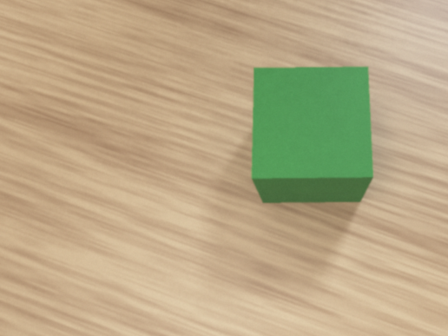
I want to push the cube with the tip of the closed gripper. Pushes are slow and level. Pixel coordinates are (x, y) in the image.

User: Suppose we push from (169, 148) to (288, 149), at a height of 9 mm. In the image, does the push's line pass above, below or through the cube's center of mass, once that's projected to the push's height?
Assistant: Through it

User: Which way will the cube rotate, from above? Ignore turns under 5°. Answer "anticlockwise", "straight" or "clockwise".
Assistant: straight
